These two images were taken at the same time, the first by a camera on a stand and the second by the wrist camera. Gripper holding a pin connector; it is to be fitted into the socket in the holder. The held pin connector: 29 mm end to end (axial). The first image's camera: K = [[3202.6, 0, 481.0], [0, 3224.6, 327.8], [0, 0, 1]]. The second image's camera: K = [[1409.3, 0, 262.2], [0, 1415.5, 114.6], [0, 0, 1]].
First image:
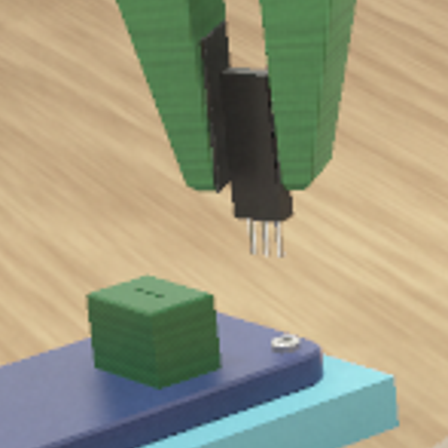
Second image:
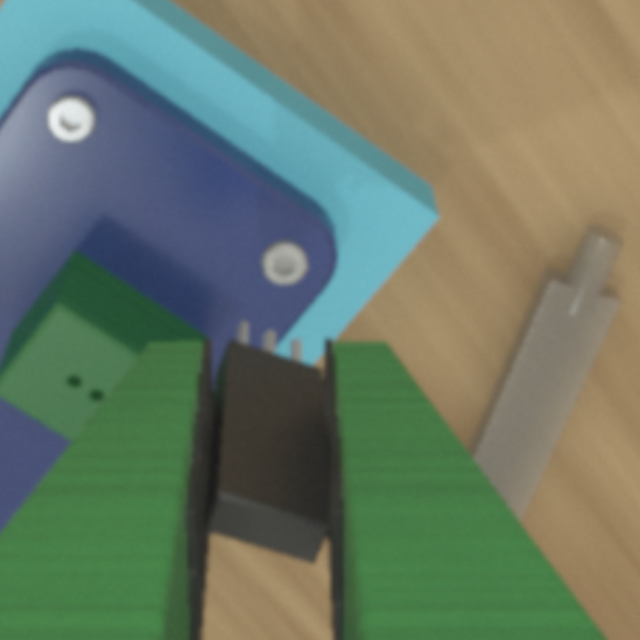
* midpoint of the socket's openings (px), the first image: x=149, y=293
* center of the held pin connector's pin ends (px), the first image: x=267, y=255
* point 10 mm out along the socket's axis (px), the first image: x=142, y=229
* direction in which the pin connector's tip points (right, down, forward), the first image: [0.08, 0.95, 0.31]
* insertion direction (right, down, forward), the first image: [0.08, 0.95, 0.31]
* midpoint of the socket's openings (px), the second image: x=96, y=396
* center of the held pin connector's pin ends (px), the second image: x=270, y=335
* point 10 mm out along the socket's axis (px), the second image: x=82, y=456
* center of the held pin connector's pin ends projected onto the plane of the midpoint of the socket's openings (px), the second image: x=270, y=318
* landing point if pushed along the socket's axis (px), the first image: x=269, y=274
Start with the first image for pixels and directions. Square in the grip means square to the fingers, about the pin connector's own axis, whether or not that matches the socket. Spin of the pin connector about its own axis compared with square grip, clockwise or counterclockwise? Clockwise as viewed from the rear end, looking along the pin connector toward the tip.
clockwise
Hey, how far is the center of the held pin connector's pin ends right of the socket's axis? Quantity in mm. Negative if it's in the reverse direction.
18.4
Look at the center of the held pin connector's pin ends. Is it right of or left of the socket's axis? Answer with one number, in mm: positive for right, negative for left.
18.4
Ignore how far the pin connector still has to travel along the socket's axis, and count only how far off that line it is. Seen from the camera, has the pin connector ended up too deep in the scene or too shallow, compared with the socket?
Too deep
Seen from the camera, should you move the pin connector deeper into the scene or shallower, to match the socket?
Shallower
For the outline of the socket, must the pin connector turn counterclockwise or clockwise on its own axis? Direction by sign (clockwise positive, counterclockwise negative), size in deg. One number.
17
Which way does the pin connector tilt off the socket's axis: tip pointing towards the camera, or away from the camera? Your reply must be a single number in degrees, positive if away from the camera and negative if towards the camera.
0
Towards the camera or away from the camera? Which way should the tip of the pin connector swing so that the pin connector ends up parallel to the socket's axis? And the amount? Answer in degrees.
0 degrees
